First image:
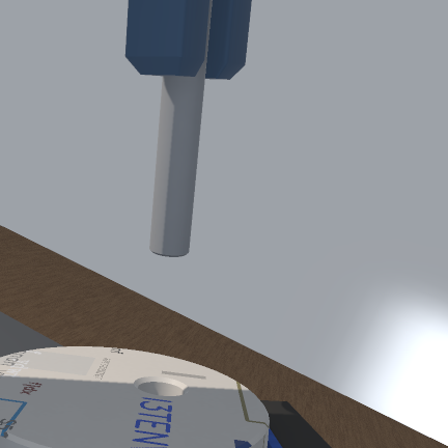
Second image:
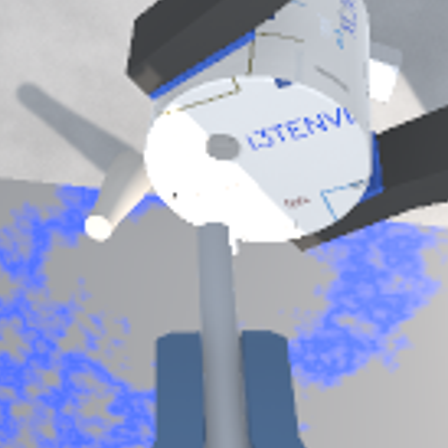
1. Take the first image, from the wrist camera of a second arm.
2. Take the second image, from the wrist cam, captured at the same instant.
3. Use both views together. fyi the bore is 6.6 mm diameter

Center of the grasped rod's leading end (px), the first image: (168, 252)
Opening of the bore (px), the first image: (161, 385)
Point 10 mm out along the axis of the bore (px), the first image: (166, 316)
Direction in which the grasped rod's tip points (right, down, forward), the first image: [-0.05, 0.97, 0.23]
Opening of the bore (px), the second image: (221, 149)
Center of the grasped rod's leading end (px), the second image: (213, 231)
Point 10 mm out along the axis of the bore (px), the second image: (215, 190)
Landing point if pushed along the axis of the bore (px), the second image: (224, 150)
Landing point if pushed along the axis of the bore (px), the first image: (158, 386)
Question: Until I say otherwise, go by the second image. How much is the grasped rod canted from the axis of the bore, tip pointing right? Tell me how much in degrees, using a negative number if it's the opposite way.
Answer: -8
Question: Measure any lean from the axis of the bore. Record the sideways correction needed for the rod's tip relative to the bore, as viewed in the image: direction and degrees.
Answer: Right, 8°
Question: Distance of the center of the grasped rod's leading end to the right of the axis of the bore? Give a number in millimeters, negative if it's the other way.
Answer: 0.5
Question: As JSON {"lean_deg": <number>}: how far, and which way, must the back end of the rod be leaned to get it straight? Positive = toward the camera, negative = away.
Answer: {"lean_deg": -5}
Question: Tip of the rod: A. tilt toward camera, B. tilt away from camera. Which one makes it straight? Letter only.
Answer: A
